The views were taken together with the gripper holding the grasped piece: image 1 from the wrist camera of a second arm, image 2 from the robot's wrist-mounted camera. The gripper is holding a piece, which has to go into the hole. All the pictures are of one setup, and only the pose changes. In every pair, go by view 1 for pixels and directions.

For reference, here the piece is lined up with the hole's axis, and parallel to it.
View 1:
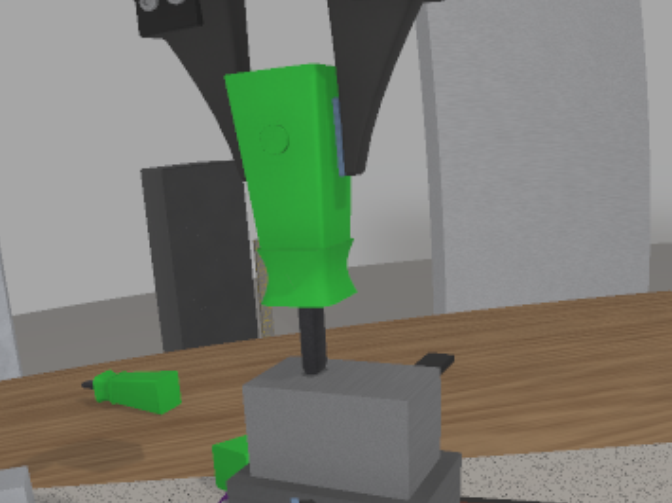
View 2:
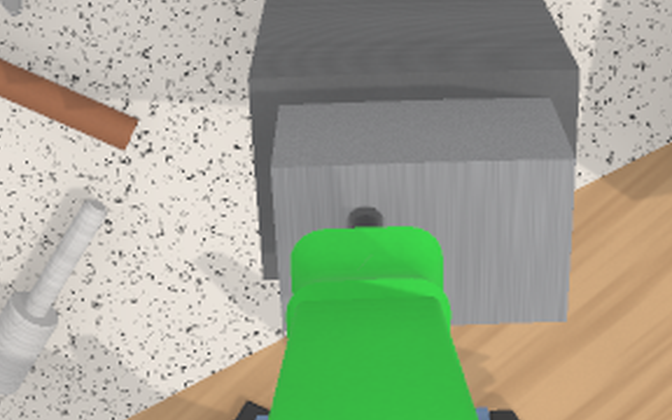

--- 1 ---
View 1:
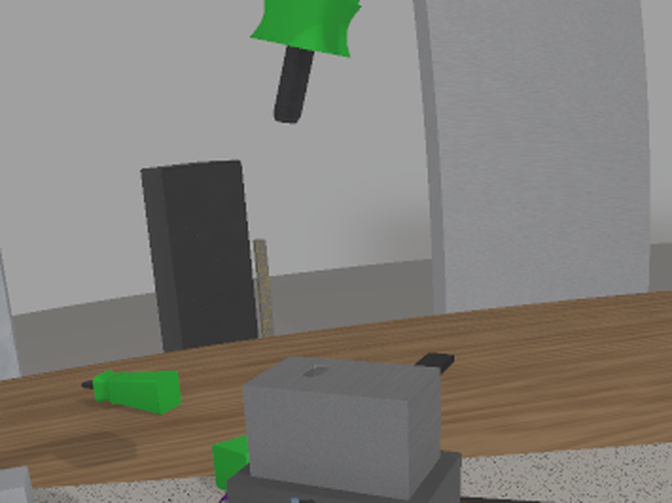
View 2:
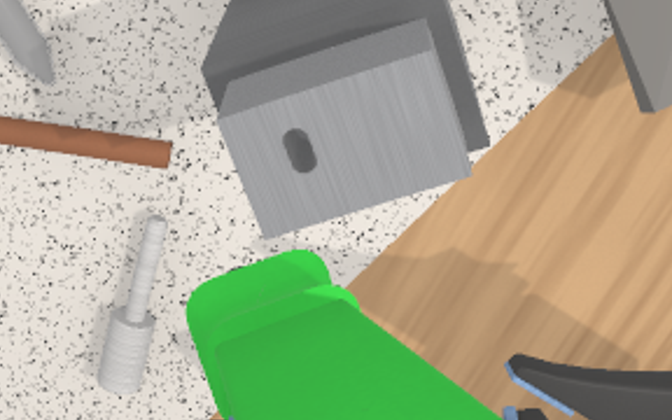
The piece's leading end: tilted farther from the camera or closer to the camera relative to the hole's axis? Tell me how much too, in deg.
Farther, 8.6°

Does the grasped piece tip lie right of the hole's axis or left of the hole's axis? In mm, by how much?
Left, 2.1 mm

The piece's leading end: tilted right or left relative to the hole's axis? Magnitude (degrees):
Left, 16.6°

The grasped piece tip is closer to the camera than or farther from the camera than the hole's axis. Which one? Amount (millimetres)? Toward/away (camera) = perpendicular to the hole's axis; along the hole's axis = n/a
Farther, 5.5 mm

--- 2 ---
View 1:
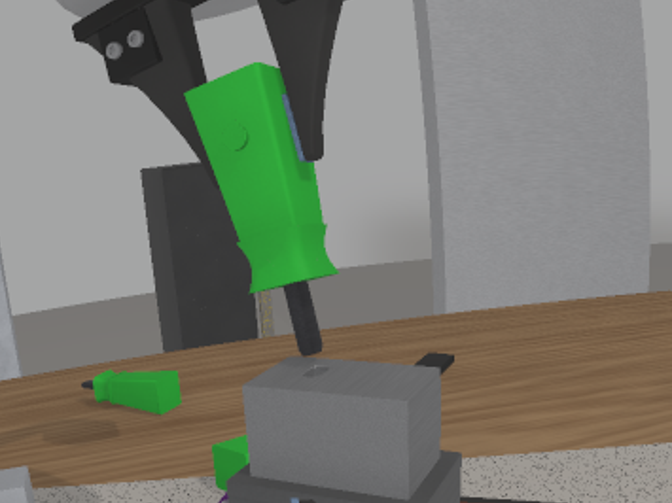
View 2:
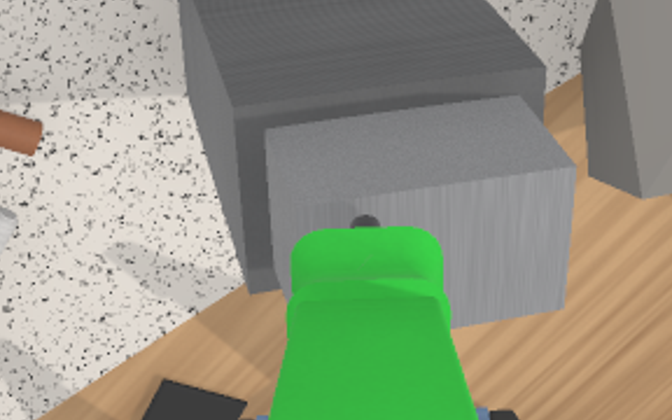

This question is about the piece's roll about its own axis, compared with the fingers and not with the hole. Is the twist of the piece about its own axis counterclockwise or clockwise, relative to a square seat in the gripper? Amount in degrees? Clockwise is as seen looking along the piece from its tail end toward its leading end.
0.0°

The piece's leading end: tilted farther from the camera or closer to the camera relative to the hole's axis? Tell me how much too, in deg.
Closer, 11.6°

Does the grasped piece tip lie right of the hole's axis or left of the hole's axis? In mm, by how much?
Left, 0.5 mm

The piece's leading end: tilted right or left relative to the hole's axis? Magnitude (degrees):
Right, 9.4°

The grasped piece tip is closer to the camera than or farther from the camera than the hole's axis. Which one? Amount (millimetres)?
Farther, 6.9 mm
